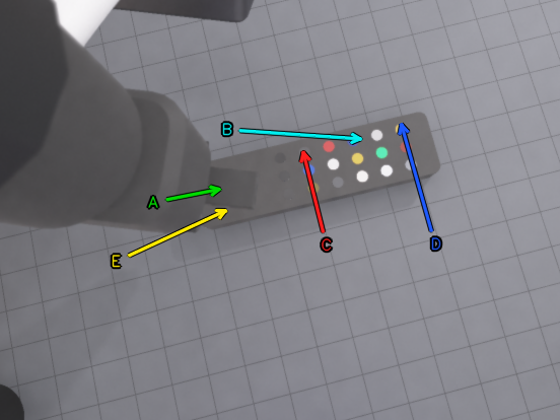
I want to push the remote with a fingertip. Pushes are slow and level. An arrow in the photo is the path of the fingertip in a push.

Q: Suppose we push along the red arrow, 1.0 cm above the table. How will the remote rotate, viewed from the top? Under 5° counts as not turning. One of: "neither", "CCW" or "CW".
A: CW
